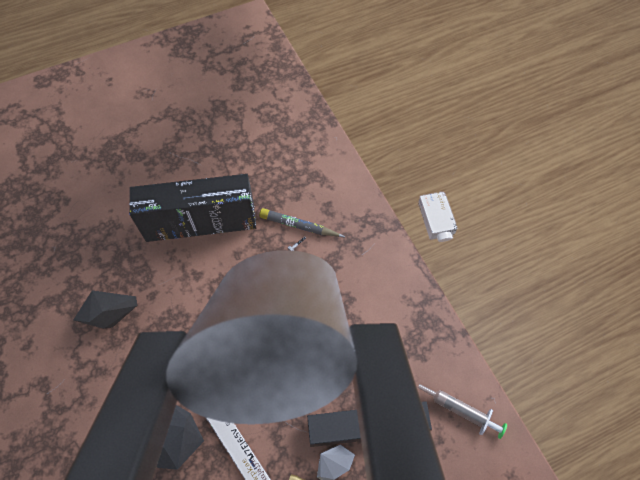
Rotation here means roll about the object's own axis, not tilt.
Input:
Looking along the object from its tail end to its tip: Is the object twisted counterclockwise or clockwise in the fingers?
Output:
Counterclockwise
